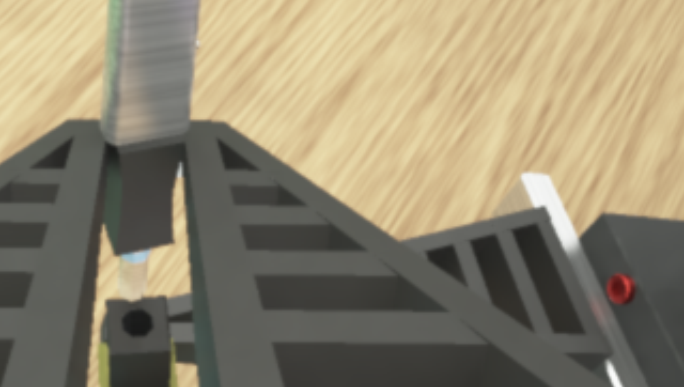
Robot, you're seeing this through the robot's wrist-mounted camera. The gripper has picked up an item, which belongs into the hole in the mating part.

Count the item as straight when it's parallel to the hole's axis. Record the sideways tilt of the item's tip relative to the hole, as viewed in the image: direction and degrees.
Left, 3°

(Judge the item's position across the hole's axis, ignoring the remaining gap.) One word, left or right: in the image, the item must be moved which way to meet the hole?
right

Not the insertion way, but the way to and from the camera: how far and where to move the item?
3.5 mm closer to the camera

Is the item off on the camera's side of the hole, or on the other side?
the other side

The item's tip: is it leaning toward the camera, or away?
toward

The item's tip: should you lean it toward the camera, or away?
away

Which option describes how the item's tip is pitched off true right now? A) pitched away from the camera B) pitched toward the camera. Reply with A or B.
B
